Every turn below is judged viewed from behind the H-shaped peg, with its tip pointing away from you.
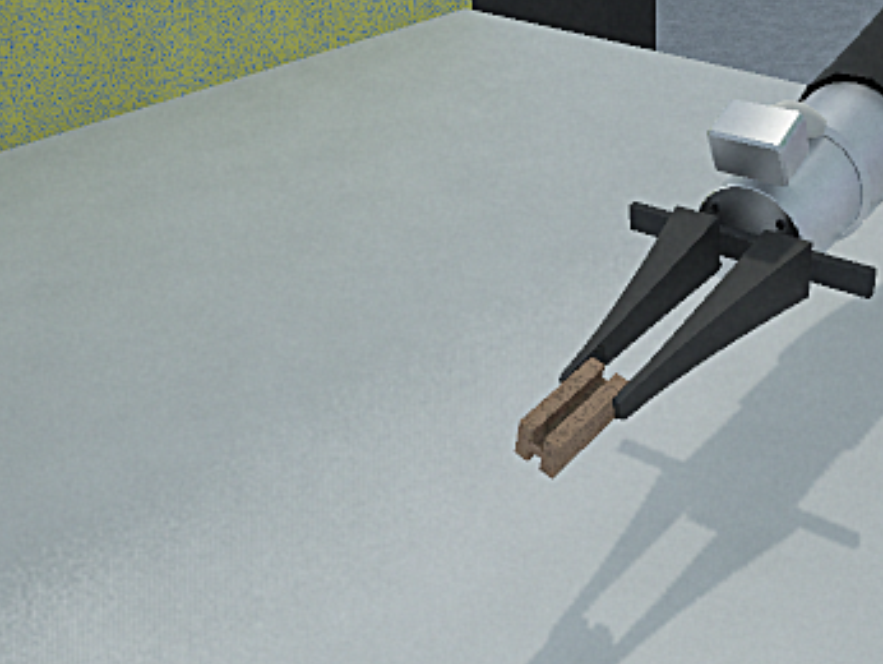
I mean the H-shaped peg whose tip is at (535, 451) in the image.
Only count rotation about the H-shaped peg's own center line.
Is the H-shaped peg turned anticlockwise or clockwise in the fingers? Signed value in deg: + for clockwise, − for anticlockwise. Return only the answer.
-17.0
